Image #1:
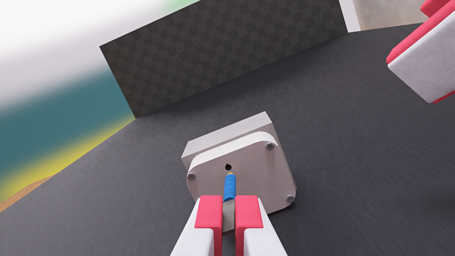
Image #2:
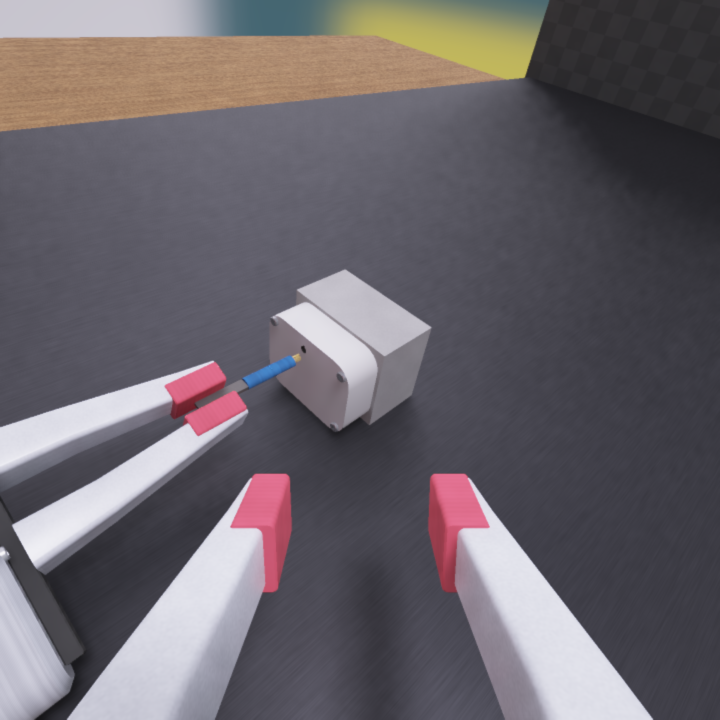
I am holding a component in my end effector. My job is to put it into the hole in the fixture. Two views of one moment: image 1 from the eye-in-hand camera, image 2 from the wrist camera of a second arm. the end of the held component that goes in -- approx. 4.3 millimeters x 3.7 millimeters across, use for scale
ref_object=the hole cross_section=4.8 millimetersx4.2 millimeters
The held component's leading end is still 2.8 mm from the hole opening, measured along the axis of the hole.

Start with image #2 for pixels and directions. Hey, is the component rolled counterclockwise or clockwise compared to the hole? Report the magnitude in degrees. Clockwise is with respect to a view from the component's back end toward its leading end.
Can't tell exactly from this view: probably between 24° clockwise and 13° counterclockwise. I'd look again from closer, or from another side.

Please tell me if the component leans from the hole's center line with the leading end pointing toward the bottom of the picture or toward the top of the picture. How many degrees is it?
down, 1°

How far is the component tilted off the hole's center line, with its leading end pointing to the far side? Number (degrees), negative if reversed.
-1

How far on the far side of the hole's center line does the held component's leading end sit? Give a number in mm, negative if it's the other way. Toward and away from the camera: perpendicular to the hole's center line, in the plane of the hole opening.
3.4

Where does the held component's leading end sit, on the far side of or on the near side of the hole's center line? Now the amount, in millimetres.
far side, 3.4 mm

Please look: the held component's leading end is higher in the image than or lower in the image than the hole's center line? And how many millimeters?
lower, 2.5 mm

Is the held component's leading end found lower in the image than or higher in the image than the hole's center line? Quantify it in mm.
lower, 2.5 mm
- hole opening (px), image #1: [228, 167]
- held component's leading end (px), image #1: [230, 175]
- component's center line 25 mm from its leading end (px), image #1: [229, 194]
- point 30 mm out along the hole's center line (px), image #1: [228, 189]
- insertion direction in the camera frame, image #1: [0.00, -0.25, 0.97]
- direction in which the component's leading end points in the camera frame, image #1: [0.02, -0.26, 0.97]
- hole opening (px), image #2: [303, 349]
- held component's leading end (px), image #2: [298, 357]
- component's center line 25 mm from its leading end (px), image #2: [258, 377]
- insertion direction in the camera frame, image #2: [0.70, -0.42, 0.58]
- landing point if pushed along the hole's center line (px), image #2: [303, 355]
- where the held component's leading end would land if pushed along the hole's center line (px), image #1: [230, 173]

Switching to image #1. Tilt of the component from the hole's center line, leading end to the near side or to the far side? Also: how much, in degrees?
0°

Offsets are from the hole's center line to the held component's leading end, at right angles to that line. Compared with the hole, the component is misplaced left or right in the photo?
Right

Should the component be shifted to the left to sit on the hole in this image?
Yes
